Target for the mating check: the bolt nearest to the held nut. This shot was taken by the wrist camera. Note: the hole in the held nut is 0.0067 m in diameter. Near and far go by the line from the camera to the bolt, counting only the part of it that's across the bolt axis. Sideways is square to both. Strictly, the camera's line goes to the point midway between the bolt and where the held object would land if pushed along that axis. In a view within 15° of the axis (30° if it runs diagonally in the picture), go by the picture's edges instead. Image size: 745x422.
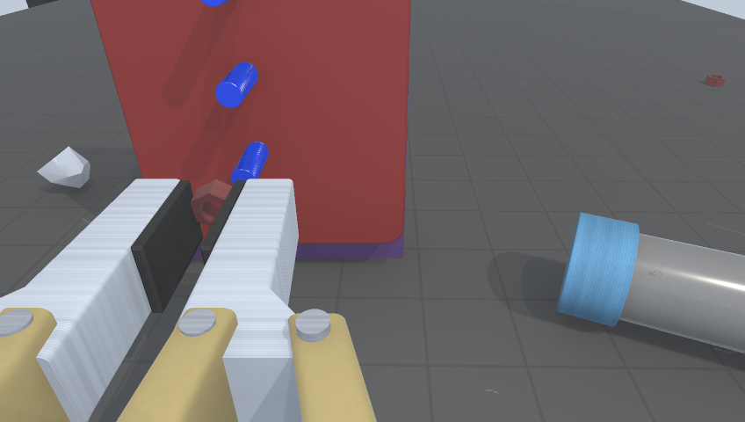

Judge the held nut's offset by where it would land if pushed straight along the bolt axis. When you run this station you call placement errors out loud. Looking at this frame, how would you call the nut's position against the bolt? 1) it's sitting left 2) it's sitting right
1
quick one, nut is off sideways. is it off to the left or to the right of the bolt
to the left
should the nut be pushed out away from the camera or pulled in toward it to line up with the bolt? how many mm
pulled in toward the camera, 1.7 mm
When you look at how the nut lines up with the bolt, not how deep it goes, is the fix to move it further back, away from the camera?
No
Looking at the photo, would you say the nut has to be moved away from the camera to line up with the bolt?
No
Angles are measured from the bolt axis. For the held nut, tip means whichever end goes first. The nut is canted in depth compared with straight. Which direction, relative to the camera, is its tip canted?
Toward the camera
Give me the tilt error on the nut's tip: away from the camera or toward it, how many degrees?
Toward the camera, 10.9°
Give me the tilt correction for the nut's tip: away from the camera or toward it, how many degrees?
Away from the camera, 10.9°
